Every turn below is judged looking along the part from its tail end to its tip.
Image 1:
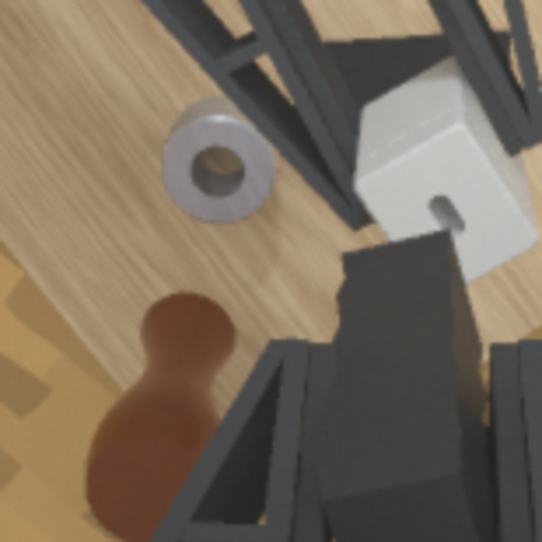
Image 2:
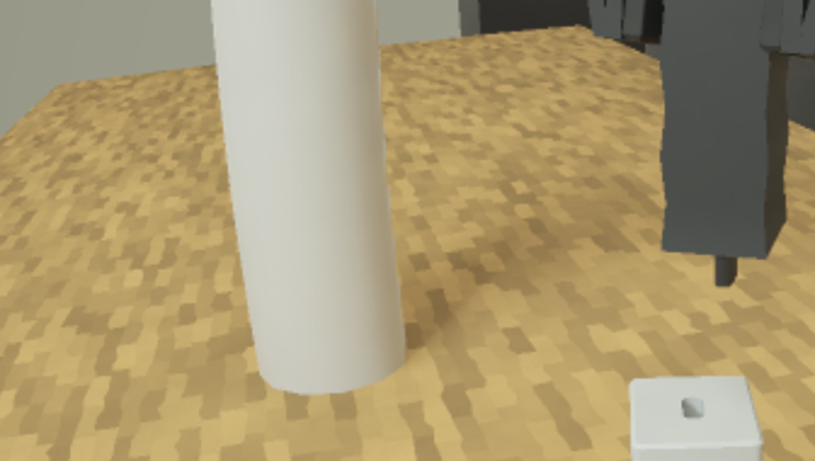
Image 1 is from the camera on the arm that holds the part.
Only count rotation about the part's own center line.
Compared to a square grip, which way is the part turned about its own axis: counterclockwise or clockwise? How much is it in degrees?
counterclockwise, 14°
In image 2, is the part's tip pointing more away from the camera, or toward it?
away
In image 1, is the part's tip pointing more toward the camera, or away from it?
away
